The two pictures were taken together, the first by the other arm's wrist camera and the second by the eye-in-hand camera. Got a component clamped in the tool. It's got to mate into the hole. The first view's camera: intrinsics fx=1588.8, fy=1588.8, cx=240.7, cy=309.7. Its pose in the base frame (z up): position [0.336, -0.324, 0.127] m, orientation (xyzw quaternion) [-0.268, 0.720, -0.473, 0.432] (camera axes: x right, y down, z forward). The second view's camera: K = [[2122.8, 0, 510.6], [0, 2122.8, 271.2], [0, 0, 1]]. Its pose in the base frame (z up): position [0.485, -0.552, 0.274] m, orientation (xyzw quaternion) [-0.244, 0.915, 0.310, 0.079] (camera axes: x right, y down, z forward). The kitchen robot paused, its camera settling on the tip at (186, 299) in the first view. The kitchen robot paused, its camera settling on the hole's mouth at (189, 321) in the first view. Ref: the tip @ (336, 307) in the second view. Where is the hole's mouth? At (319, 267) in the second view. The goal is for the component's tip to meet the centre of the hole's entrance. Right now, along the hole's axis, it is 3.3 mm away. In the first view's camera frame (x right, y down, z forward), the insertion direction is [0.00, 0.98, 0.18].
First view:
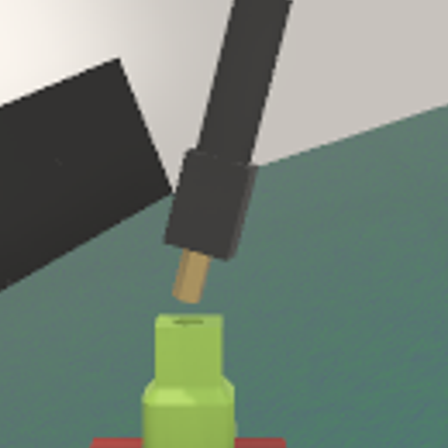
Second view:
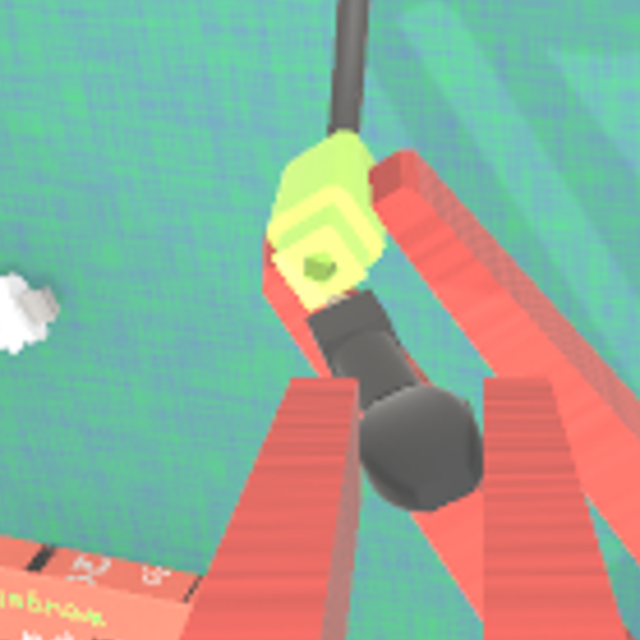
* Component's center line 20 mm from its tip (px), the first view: (229, 129)
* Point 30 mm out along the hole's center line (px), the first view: (187, 61)
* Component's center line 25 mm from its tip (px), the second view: (376, 373)
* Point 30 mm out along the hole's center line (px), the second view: (296, 378)
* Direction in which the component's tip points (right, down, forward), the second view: [-0.23, -0.24, 0.94]
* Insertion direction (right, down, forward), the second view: [-0.01, -0.36, 0.93]
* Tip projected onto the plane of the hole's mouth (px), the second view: (338, 296)
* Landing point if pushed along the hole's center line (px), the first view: (186, 328)
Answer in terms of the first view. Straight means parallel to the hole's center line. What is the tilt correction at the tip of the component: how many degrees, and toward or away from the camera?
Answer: 2.0° toward the camera
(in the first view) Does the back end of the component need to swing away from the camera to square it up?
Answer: Yes
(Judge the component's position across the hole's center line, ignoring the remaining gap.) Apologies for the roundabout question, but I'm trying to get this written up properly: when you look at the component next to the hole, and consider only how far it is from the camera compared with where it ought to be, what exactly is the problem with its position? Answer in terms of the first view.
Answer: It's too close to the camera
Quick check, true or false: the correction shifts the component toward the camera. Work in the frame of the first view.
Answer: False
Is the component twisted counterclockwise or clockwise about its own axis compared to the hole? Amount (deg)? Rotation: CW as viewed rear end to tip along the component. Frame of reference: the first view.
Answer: Hard to tell from this view: probably between 43.0° clockwise and 7.0° clockwise. A closer look or another angle would help.
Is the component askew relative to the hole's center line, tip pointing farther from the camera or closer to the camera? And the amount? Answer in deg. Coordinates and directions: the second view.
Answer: 9.1° farther
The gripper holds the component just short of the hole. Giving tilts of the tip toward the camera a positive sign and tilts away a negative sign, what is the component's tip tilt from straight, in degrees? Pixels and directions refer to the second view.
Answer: -9.1°
